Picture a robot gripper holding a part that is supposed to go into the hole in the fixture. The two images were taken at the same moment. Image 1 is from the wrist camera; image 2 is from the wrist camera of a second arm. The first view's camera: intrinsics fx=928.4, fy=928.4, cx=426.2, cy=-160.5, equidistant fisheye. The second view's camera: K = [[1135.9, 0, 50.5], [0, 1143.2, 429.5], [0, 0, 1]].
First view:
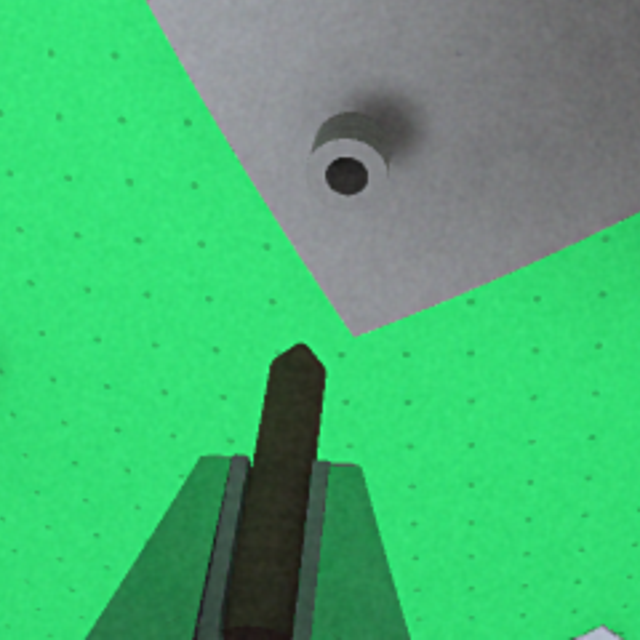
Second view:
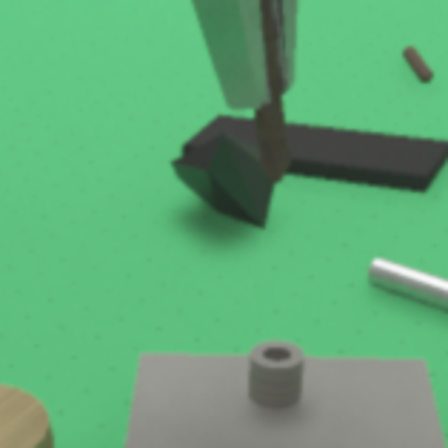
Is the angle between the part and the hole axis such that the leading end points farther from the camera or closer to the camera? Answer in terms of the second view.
closer

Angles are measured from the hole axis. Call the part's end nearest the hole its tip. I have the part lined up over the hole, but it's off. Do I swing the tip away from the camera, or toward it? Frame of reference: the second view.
Away from the camera.

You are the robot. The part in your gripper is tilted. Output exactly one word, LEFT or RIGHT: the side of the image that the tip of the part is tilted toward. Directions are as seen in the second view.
RIGHT

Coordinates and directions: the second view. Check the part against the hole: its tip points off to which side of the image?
Right

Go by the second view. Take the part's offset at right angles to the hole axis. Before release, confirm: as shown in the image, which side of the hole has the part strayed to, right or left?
Left

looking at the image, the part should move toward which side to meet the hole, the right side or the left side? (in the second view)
the right side

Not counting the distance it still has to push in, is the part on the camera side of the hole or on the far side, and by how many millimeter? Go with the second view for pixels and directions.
On the far side, 2.8 mm.

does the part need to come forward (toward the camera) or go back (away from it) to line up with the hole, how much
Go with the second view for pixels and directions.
forward, 2.8 mm
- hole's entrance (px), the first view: (346, 176)
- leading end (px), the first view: (301, 347)
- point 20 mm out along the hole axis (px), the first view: (333, 247)
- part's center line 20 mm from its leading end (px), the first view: (278, 502)
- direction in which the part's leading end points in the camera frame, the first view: [0.00, -0.27, 0.96]
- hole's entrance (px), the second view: (277, 353)
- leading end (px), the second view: (277, 181)
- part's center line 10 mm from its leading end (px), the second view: (271, 131)
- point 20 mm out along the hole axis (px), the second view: (281, 268)
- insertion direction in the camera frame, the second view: [0.06, 0.83, 0.56]
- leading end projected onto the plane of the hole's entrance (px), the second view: (269, 347)
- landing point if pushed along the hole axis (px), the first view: (334, 193)
